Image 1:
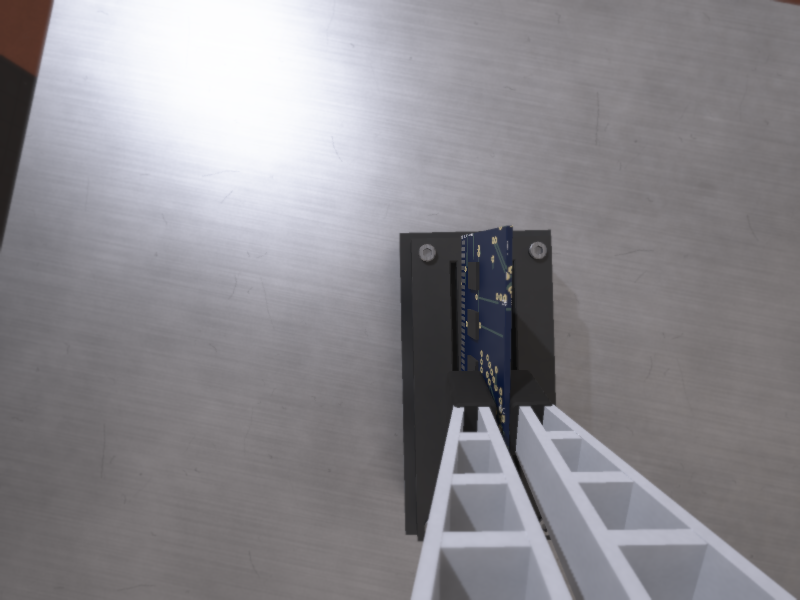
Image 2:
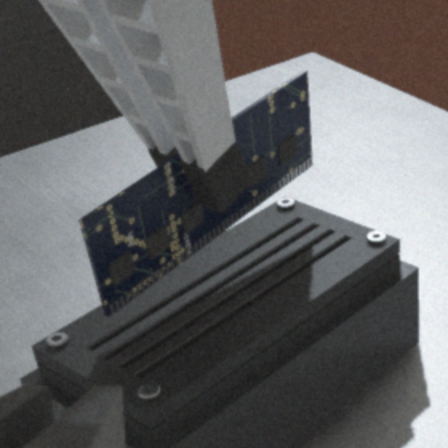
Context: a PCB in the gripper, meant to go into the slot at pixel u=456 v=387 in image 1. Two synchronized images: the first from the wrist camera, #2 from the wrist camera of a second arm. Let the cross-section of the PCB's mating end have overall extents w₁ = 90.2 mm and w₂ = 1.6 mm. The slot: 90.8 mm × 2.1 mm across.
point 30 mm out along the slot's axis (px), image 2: x=190, y=192
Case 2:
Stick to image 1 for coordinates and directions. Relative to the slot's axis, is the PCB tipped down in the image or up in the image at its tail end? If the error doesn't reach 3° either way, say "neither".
down
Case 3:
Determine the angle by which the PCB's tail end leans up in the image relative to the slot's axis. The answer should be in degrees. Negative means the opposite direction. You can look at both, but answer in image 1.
-7
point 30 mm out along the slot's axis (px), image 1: x=472, y=409
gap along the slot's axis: 12.1 mm
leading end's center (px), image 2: x=216, y=235
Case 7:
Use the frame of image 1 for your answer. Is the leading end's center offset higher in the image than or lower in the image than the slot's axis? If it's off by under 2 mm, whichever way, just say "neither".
higher
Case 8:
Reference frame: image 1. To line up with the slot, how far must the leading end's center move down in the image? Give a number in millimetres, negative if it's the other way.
7.0
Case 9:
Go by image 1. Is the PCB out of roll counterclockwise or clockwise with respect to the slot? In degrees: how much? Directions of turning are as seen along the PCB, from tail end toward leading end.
0°
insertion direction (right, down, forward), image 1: [0.01, 0.02, 1.00]
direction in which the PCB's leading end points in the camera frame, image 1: [-0.12, -0.10, 0.99]
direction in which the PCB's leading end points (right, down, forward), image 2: [0.03, 0.67, 0.75]
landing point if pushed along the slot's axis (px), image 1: x=457, y=368
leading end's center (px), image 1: x=463, y=373
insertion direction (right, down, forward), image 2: [0.06, 0.78, 0.62]
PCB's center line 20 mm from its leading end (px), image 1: x=484, y=394
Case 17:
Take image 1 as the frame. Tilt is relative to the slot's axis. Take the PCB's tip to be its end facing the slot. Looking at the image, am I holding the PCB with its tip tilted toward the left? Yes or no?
Yes
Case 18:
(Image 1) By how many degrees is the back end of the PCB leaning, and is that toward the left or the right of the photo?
8°, toward the right.
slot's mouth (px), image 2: x=203, y=278
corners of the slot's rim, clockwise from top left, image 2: x=92, y=344, x=294, y=219, x=299, y=221, x=97, y=347
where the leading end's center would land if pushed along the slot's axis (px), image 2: x=220, y=269
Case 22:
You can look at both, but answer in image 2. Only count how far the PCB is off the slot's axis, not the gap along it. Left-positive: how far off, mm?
-5.7 mm
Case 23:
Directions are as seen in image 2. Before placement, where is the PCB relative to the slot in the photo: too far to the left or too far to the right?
It's too far to the right.
